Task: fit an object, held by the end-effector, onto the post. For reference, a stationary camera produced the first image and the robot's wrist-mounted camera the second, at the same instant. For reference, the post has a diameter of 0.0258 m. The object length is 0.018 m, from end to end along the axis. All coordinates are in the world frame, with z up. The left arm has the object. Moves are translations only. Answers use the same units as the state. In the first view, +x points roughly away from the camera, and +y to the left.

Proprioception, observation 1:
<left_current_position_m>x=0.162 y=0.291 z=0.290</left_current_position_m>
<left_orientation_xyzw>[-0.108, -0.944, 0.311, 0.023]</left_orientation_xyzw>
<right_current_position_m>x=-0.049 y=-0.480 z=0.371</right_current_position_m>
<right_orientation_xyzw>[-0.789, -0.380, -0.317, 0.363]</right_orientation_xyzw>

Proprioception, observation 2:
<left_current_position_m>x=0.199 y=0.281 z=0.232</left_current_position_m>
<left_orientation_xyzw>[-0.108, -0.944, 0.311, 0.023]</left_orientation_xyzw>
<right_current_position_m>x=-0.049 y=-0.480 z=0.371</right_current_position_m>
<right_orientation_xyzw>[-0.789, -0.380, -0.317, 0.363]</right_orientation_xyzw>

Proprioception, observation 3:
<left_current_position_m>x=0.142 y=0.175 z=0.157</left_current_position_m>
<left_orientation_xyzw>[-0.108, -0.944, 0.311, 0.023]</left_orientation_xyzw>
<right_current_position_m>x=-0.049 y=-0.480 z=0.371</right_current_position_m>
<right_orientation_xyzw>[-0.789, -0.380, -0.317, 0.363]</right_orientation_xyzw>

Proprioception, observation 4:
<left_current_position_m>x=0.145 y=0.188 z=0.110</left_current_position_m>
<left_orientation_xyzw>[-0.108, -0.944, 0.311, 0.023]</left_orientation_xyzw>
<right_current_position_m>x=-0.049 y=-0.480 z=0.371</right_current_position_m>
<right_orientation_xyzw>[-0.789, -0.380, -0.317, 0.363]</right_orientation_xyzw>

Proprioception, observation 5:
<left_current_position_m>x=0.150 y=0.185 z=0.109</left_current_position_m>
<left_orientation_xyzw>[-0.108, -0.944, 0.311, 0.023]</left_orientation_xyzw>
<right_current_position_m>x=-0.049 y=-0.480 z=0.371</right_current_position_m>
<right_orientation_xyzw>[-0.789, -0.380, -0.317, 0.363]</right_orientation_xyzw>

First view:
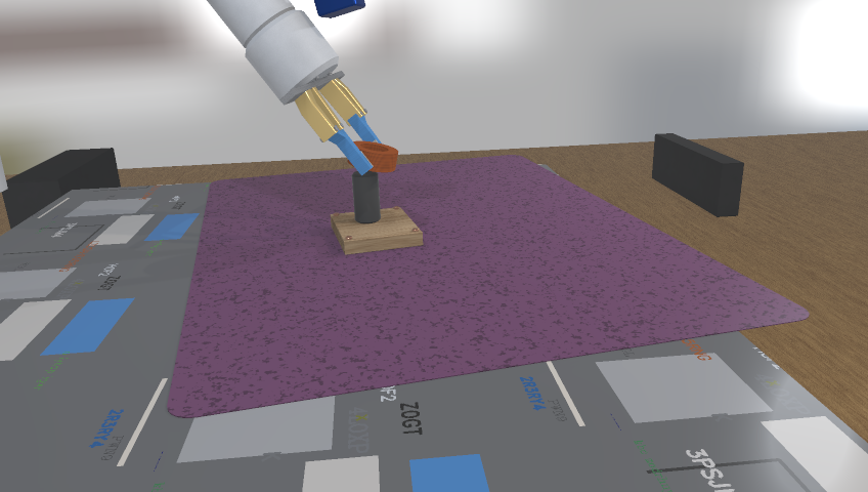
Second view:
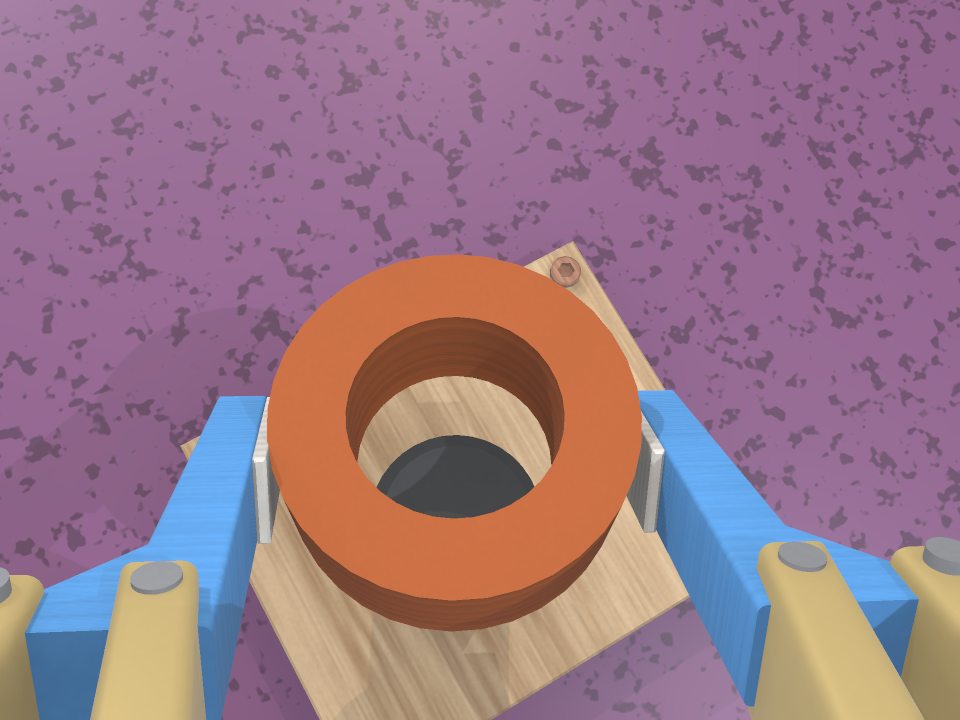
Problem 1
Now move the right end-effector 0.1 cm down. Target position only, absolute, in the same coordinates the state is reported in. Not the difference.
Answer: x=-0.049 y=-0.480 z=0.370
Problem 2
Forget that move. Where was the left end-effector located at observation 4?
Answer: x=0.145 y=0.188 z=0.110
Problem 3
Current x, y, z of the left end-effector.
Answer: x=0.150 y=0.185 z=0.109
